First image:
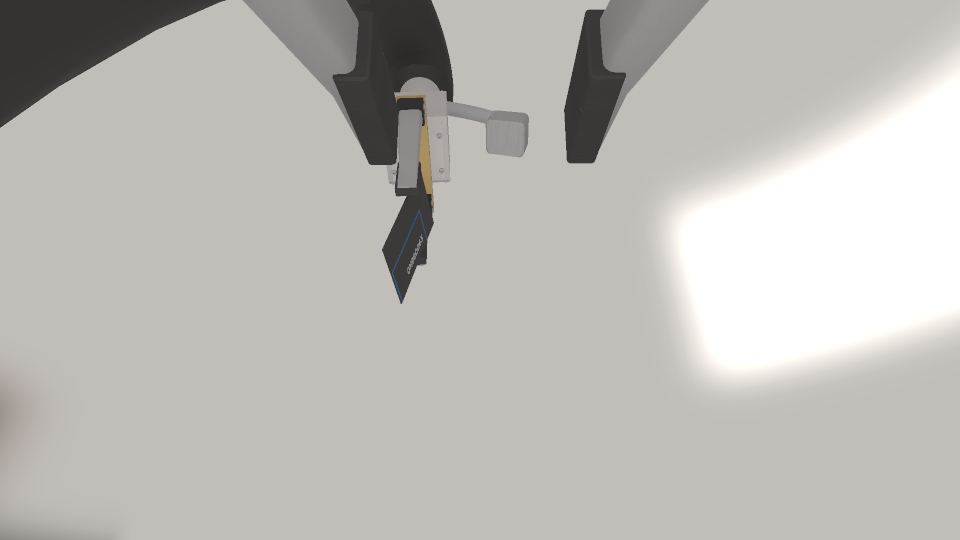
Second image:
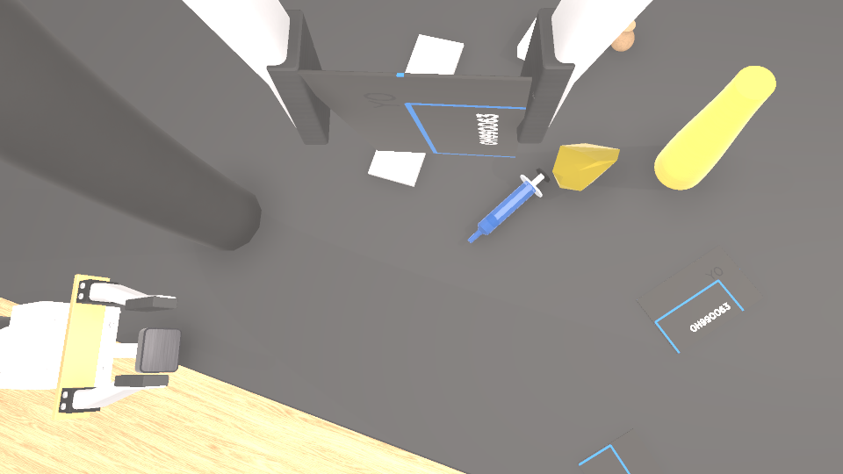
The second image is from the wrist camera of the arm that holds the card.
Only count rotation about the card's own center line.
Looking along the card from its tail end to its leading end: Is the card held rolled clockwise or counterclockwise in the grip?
Clockwise
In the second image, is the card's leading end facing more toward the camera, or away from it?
Away
